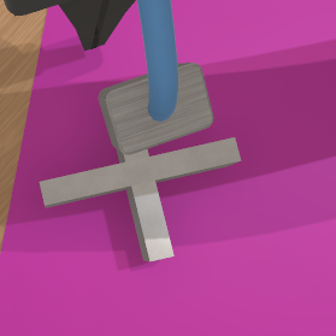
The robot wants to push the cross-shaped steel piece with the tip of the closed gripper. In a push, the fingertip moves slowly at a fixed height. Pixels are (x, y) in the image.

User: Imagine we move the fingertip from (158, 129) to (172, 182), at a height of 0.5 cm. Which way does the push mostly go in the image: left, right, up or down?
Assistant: down

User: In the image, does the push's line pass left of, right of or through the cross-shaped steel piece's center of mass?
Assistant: Right of it

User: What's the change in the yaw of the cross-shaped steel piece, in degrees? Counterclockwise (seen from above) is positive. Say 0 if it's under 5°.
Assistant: -20
